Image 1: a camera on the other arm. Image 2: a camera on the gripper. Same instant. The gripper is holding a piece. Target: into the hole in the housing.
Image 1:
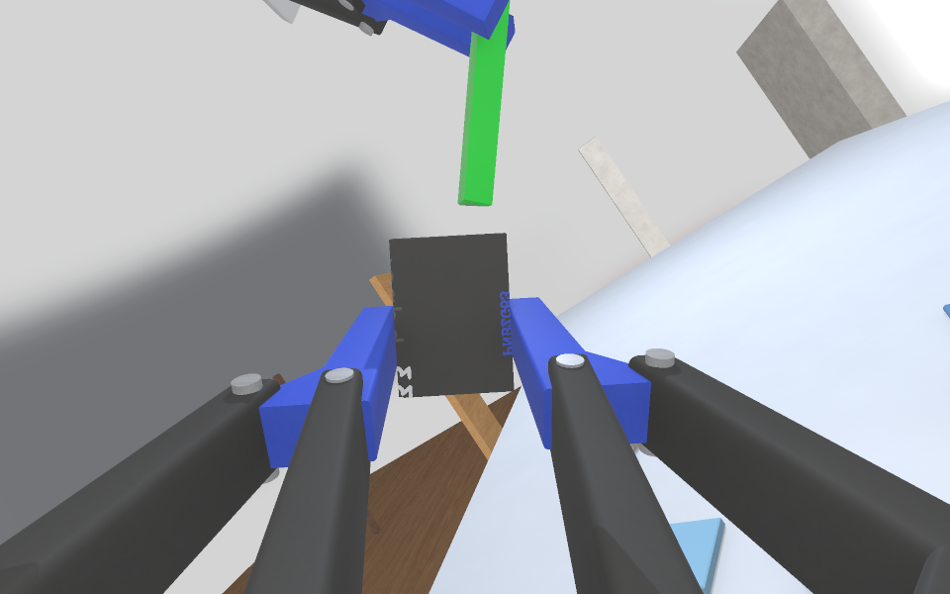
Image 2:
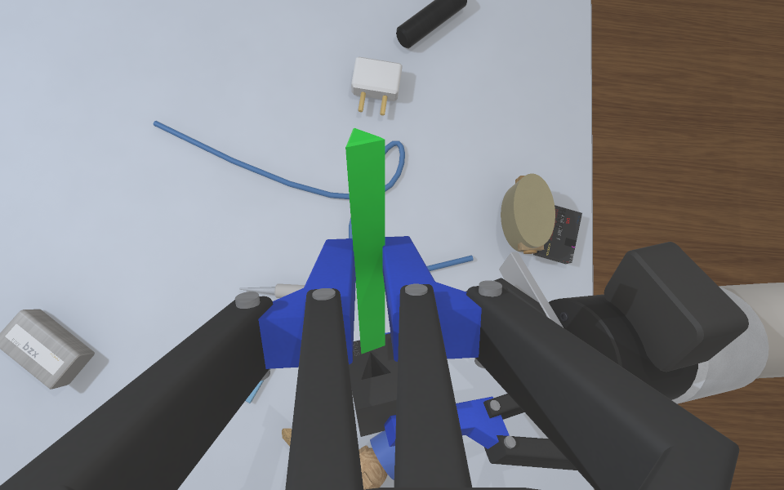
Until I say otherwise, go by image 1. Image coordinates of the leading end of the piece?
(471, 204)

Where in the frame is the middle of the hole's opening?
(450, 239)

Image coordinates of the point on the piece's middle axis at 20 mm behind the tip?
(477, 126)

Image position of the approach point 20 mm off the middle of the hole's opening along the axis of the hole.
(446, 162)

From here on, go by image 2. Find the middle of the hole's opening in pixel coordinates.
(374, 367)

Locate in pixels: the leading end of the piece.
(370, 344)

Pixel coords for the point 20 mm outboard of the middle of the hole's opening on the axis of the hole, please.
(373, 345)

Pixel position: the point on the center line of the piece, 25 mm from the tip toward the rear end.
(368, 303)

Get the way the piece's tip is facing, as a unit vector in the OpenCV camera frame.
[0.00, 0.73, 0.68]

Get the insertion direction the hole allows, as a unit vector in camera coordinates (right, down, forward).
[0.00, 0.63, 0.78]

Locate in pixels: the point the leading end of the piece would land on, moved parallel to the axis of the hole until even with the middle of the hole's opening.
(371, 354)

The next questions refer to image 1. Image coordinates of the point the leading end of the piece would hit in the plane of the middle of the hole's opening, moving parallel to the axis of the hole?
(472, 238)

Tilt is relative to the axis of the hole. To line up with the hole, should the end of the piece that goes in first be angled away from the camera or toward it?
toward

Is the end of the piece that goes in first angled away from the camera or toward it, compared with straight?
away

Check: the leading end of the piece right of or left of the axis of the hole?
Right

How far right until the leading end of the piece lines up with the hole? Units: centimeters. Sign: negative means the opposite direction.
-0.59

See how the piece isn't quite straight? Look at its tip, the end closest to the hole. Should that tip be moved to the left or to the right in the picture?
Right

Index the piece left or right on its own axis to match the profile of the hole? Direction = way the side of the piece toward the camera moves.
Left

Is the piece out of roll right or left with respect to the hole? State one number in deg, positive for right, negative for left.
9

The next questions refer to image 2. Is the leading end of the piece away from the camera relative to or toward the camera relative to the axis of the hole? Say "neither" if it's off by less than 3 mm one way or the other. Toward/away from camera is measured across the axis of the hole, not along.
Away

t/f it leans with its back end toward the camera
false
